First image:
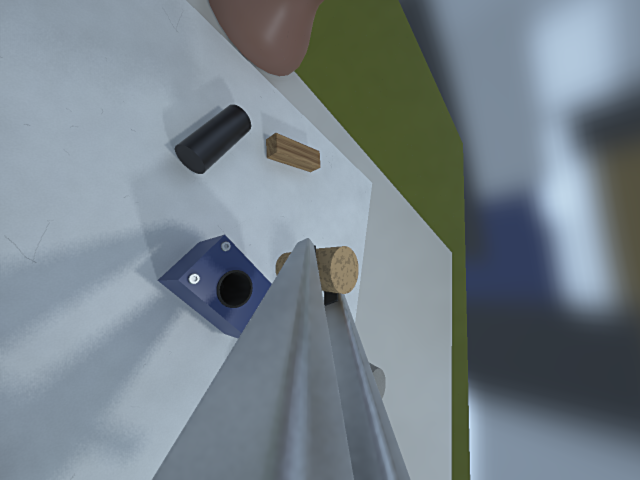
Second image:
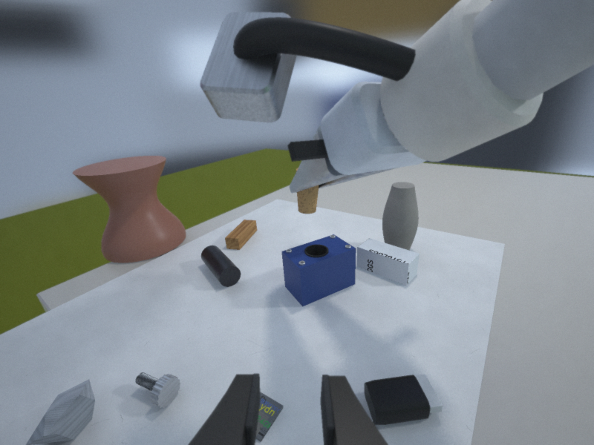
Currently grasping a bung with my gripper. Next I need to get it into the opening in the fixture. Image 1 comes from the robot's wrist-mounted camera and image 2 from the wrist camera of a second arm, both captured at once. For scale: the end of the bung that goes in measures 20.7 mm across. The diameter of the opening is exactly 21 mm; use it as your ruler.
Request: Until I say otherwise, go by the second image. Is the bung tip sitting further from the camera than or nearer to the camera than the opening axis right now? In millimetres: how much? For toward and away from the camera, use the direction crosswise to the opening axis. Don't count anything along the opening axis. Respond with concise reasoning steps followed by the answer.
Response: The second image: tip at (307, 210), opening at (316, 250)
The first image: tip at (287, 267), opening at (236, 288)
Let g be the gap along the axis, d the offset away from the second image's camera, and s the offset to the right in the second image
s ≈ -7.4 mm
In the second image it looks 39.3 mm out along the axis: 0.87 g + 0.5 d + 0.01 s = 39.3
In the first image it looks 26.9 mm out along the axis: 0.46 g + 0.82 d + 0.34 s = 26.9
Solving: g = 36.4 mm, d = 15.5 mm
Final answer: 15.5 mm further
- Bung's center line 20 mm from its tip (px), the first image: (312, 268)
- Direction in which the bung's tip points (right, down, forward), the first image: [-0.74, 0.06, 0.67]
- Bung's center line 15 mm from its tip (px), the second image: (307, 196)
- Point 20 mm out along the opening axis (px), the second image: (315, 232)
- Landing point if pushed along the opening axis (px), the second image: (308, 242)
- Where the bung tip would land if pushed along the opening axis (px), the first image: (253, 270)
